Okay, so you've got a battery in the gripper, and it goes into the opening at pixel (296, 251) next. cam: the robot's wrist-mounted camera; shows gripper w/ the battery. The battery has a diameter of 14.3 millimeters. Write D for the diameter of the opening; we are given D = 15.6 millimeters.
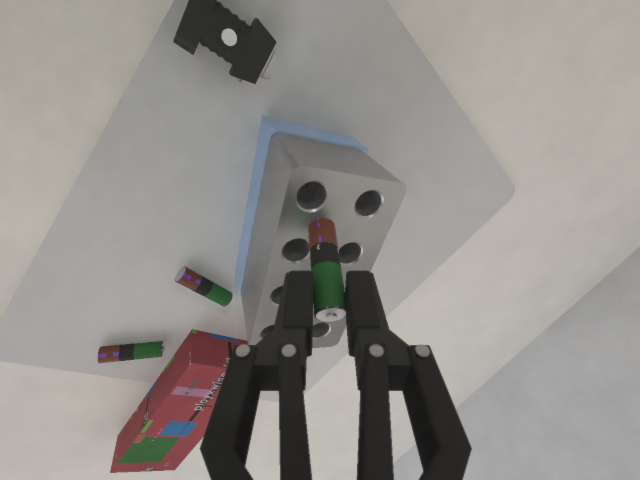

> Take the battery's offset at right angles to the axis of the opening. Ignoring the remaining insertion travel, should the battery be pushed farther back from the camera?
Yes.
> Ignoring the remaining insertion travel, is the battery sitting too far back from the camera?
No.
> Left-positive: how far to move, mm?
17.8 mm
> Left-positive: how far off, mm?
-17.8 mm
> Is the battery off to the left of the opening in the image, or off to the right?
It's off to the right.
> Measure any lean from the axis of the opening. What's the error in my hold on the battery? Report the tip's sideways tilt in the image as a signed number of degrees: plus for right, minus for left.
16.8°
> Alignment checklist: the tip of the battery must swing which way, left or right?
left
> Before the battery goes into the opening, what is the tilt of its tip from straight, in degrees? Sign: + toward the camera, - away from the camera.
+11.3°
